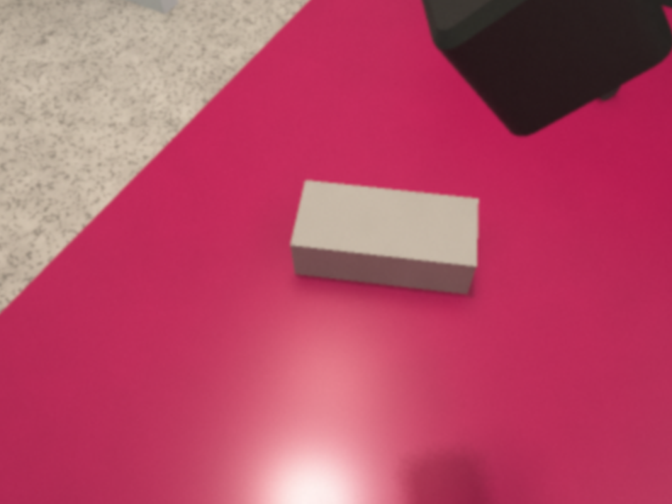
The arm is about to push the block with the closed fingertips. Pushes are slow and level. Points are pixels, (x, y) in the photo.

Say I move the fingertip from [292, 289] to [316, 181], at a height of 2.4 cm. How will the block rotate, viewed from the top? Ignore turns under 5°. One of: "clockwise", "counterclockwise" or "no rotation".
clockwise

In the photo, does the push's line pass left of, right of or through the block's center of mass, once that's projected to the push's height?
Left of it

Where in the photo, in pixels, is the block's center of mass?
[385, 236]
